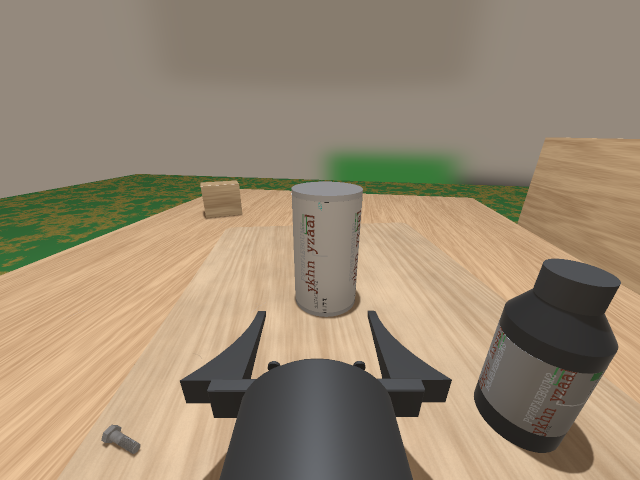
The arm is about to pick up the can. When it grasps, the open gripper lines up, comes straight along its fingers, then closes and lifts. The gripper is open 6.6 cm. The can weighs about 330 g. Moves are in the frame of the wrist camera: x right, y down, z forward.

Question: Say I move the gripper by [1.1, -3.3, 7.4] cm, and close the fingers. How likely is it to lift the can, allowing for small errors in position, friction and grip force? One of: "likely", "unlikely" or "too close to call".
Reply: unlikely
